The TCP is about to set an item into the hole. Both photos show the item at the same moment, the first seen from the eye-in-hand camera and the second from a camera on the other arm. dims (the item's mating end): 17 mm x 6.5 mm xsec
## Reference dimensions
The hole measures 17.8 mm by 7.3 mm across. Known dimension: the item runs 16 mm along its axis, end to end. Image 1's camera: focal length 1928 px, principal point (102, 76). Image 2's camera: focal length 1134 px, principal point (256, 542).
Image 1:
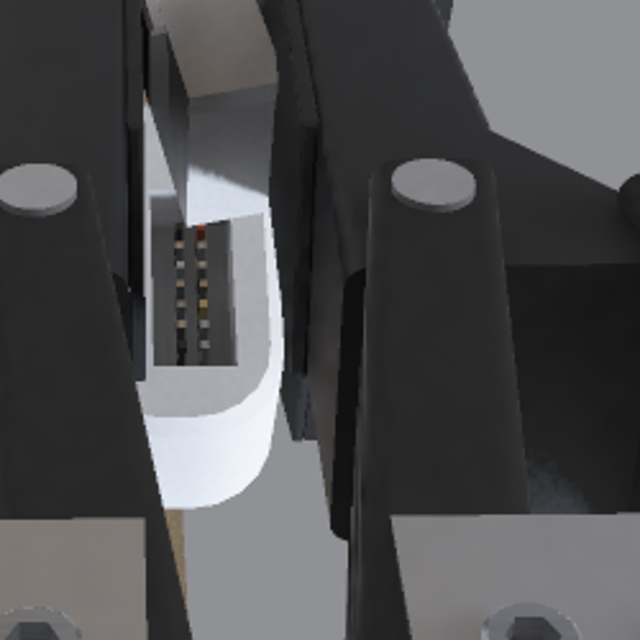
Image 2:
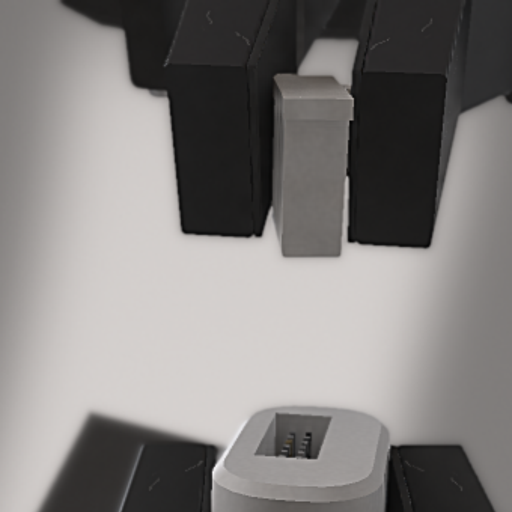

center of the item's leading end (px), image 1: (200, 137)
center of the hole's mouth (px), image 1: (192, 275)
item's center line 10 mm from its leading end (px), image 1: (203, 53)
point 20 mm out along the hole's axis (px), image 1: (201, 156)
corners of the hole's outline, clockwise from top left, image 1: (150, 190), (229, 190), (237, 366), (153, 366)
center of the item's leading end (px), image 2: (304, 238)
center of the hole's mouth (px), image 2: (295, 434)
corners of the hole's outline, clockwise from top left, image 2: (275, 412), (332, 416), (317, 459), (253, 455)
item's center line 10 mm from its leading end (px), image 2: (308, 146)
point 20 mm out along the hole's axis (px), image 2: (301, 267)
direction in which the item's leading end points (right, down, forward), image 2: [-0.02, 0.87, 0.49]
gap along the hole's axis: 23.2 mm
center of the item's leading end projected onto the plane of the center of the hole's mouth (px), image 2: (297, 434)
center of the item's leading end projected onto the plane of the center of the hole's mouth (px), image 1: (190, 278)
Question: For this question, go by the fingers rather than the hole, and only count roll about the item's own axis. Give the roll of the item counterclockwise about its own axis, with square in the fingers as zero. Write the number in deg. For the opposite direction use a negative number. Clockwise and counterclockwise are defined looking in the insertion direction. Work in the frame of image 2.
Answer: +12
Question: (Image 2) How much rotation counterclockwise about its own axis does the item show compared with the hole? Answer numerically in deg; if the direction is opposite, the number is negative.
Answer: +12
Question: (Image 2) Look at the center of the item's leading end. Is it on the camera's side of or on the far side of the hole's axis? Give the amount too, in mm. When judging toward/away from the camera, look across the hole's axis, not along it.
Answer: 0.2 mm to the far side
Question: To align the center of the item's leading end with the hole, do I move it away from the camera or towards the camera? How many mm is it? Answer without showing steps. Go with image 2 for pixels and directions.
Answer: 0.2 mm towards
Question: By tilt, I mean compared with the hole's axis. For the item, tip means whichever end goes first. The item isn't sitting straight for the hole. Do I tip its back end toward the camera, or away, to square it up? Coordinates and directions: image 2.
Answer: Away
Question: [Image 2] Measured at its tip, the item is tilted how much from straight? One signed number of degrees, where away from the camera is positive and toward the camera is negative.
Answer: +7°
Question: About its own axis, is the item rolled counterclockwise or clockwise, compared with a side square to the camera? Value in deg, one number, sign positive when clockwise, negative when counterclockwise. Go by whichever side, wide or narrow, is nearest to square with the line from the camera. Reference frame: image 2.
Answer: -6
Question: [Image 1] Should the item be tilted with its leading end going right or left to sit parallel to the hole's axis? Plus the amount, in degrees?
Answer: 1 degree left
